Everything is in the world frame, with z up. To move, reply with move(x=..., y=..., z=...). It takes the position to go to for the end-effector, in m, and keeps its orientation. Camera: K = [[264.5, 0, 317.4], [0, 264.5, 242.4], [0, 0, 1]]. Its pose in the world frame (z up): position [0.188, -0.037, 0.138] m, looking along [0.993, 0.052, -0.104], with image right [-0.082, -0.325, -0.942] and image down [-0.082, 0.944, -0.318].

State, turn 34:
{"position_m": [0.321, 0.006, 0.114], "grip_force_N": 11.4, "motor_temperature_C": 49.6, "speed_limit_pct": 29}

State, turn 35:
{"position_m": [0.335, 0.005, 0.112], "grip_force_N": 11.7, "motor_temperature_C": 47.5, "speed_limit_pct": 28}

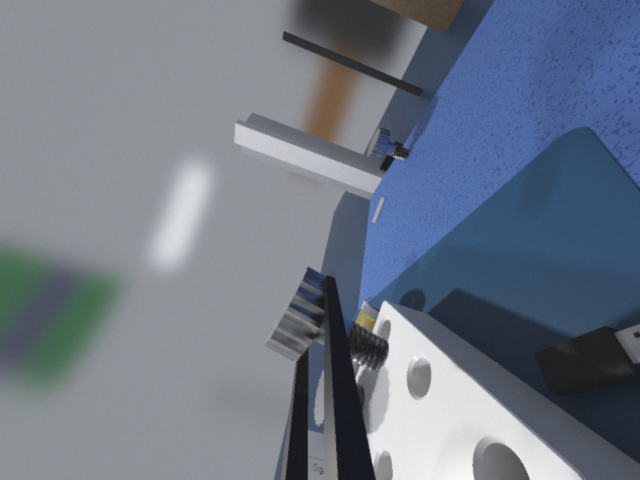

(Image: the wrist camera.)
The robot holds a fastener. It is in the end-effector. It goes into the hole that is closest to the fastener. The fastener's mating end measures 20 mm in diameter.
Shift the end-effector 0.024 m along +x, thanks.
move(x=0.359, y=0.005, z=0.112)
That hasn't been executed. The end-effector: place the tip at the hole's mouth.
move(x=0.338, y=0.011, z=0.084)
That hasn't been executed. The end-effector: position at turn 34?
[0.321, 0.006, 0.114]
